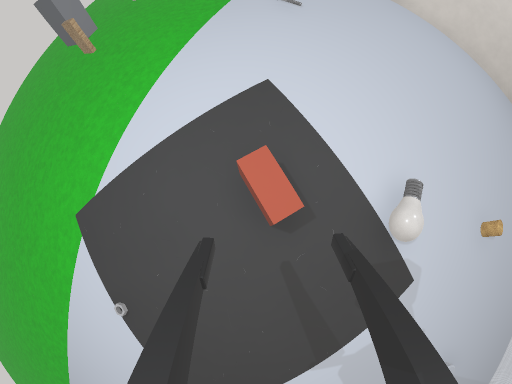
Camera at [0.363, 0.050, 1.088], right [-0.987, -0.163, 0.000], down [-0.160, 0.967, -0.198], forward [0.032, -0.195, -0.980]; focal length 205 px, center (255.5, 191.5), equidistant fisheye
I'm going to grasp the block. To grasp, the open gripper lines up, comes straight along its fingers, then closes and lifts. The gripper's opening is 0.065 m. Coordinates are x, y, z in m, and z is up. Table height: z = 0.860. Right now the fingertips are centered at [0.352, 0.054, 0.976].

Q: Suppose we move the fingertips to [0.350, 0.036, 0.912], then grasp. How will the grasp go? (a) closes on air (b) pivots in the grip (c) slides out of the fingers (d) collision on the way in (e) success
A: a

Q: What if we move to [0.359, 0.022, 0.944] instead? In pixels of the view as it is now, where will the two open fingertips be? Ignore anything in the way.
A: [222, 195] and [312, 194]

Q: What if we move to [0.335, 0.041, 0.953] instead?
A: [251, 228] and [344, 223]

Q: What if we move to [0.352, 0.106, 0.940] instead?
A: [214, 308] and [302, 306]

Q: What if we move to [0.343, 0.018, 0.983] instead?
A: [241, 180] and [355, 179]

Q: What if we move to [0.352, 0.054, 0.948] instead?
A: [223, 241] and [317, 238]

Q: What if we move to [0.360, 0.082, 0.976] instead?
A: [193, 288] and [310, 287]

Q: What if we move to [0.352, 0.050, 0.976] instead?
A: [216, 237] and [332, 233]

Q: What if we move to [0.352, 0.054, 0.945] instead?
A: [223, 241] and [315, 238]
